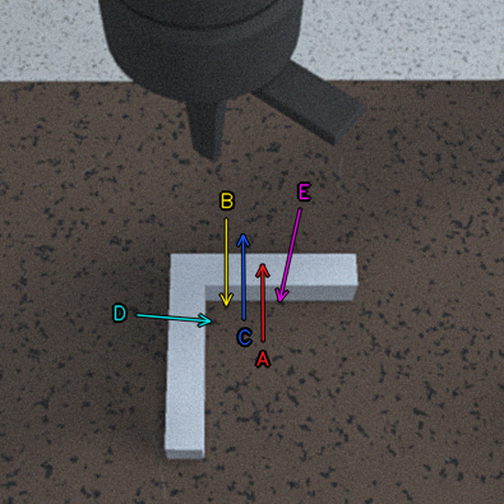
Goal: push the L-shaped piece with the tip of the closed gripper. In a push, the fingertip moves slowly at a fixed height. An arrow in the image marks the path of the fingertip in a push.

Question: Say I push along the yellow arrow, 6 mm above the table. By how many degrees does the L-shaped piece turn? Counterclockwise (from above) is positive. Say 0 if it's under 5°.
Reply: 0
